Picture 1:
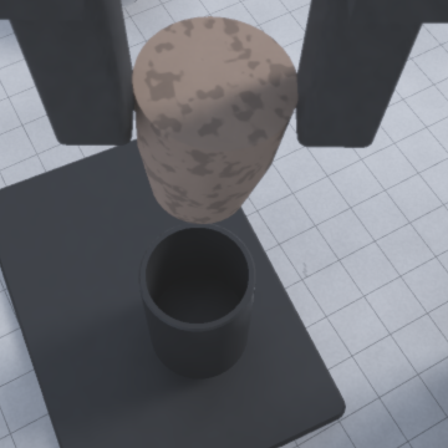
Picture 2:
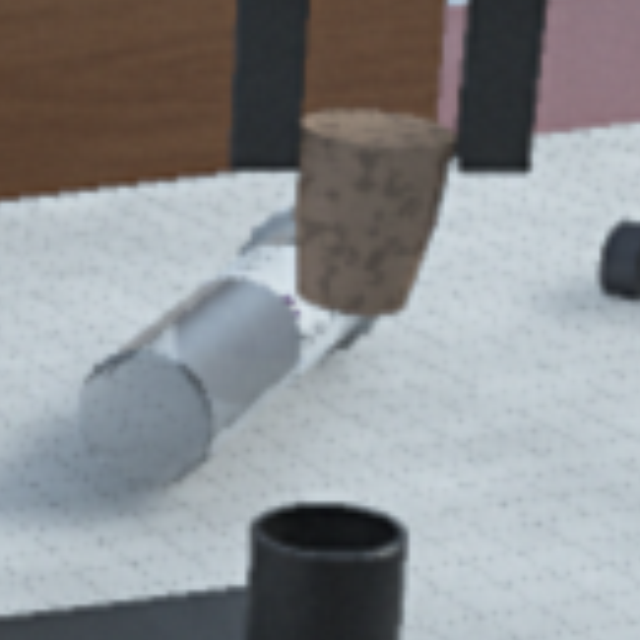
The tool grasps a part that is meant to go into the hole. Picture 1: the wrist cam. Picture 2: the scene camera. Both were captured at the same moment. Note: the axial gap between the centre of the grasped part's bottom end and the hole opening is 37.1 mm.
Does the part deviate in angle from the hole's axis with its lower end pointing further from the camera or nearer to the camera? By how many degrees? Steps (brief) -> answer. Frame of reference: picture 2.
If it were straight, the part would be seen about 73° from end-on
It's seen about 73° from end-on
Its upper end leans 73 - 73 = 0°
Final answer: 0 degrees
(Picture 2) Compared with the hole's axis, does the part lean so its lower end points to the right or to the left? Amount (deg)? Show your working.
Lower end at (350, 299)
20 mm back along its center line: (372, 170)
If it were straight, that would be at (359, 170)
The difference has a component of 13.1 px to the right
At about 7.03 px/mm, that's 13.1 / 7.03 = 1.9 mm
Its upper end leans asin(1.9 / 20) = 5° that way, so its lower end points to the left
Final answer: 5 degrees left
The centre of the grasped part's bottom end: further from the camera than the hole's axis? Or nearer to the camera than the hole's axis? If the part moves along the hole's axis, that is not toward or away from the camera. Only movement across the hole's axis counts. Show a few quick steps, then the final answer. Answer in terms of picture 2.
Picture 2: lower end at (350, 299), hole at (328, 528)
Picture 1: lower end at (200, 179), hole at (197, 273)
Let g be the gap along the axis, d the offset away from picture 2's camera, and s the offset to the right in picture 2
s ≈ 1.0 mm
In picture 2 it looks 34.9 mm out along the axis: 0.93 g + 0.37 d = 34.9
In picture 1 it looks 15.2 mm out along the axis: 0.39 g + 0.92 d - 0.09 s = 15.2
Solving: g = 37.2 mm, d = 0.9 mm
Final answer: Further
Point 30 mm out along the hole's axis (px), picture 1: (194, 204)
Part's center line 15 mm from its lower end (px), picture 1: (208, 127)
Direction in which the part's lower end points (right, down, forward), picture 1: [-0.09, 0.50, 0.86]
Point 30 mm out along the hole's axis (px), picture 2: (340, 346)
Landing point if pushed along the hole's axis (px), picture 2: (335, 526)
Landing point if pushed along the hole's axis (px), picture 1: (202, 270)
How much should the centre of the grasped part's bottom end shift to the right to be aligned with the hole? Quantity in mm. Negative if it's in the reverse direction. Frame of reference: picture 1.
-1.1
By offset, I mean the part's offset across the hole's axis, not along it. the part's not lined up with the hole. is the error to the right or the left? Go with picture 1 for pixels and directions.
to the right
